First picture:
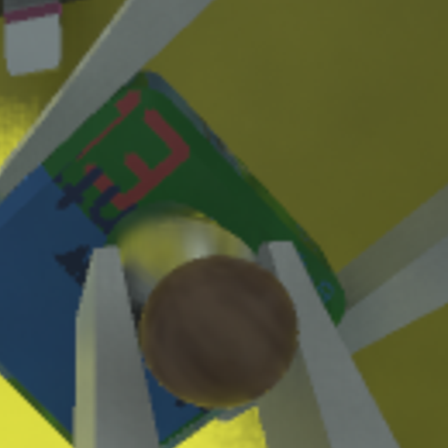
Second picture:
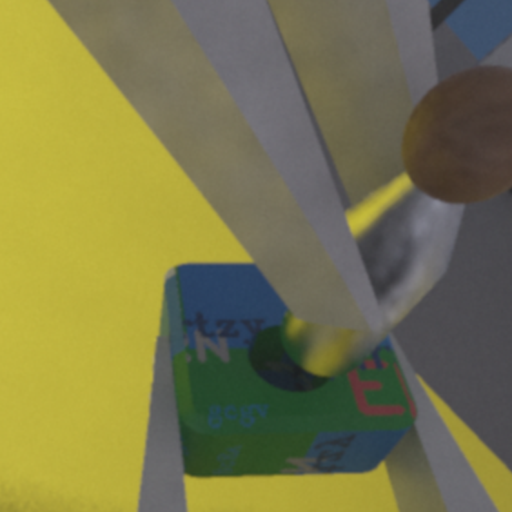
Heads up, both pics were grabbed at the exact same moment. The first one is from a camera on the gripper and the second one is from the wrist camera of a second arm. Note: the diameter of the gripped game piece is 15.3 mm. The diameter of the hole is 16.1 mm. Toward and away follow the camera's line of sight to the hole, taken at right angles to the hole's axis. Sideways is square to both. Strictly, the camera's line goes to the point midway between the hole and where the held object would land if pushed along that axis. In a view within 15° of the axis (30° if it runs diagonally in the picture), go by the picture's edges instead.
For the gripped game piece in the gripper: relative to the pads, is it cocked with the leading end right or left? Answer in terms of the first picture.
Right

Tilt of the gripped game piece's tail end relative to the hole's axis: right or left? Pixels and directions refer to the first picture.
Right

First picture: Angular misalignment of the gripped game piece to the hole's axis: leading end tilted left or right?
Left

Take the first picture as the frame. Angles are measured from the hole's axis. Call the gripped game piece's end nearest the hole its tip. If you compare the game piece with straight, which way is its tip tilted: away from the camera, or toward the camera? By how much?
Away from the camera, 7.9 degrees

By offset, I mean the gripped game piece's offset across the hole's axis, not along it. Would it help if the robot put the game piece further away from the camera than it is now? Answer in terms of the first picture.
Yes

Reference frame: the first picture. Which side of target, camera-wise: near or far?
Near.
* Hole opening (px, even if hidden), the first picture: [165, 271]
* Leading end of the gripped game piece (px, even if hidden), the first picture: [162, 262]
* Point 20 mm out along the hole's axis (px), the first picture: [169, 323]
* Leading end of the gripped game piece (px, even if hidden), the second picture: [322, 338]
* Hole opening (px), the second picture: [290, 357]
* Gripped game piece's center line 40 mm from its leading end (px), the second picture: [460, 152]
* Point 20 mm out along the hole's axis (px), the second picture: [323, 277]
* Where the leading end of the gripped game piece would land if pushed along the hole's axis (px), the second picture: [309, 365]
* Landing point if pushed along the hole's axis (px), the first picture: [161, 245]

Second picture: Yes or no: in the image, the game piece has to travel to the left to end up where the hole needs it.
Yes

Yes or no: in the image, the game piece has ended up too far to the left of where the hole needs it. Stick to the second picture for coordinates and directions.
No

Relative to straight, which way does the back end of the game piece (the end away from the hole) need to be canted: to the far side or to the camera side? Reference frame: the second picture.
Far side
